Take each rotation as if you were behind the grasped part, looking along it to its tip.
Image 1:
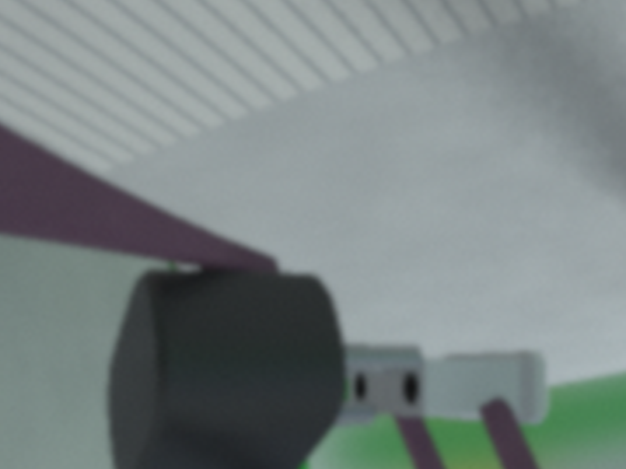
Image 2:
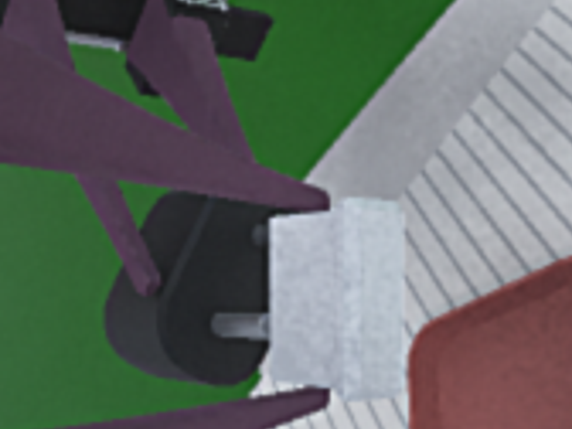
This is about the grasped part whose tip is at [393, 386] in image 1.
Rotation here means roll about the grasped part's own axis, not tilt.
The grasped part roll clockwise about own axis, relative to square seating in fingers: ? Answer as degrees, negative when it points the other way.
-28
